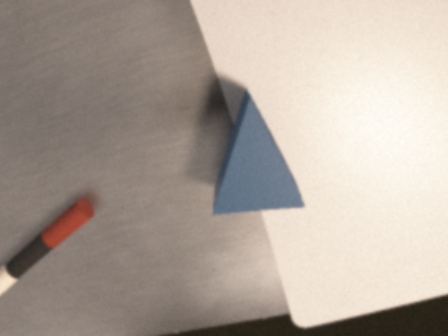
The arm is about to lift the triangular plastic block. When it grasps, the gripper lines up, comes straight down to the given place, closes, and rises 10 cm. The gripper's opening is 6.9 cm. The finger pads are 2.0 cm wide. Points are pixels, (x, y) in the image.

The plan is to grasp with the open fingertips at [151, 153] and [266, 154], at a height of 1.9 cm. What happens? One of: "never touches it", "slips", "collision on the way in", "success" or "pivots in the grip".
collision on the way in
